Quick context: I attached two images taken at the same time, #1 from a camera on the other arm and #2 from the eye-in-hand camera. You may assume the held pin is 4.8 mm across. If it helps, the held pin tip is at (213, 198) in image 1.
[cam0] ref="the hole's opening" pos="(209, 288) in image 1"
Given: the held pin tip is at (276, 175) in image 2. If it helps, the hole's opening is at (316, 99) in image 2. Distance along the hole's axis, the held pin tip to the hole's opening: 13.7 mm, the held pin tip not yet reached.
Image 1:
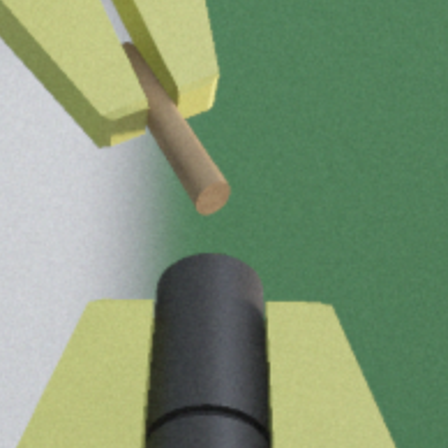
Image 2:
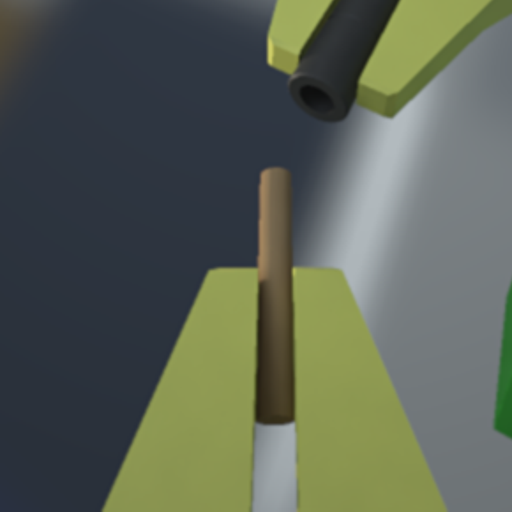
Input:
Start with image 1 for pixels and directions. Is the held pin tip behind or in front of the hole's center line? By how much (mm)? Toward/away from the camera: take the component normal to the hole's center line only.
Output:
2.8 mm behind
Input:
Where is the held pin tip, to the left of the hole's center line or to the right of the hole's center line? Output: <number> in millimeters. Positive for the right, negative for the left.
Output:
0.2
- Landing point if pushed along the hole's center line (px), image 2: (314, 109)
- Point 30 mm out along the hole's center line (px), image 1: (213, 84)
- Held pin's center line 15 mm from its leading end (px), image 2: (275, 281)
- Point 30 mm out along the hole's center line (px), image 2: (220, 265)
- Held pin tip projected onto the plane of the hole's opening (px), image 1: (211, 306)
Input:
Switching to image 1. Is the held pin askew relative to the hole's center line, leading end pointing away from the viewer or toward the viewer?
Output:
Toward
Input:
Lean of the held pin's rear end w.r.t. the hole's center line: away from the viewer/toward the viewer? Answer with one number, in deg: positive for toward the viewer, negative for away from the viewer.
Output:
-2
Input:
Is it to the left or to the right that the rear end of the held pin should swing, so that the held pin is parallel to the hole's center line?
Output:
Right
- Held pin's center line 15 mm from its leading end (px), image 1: (163, 119)
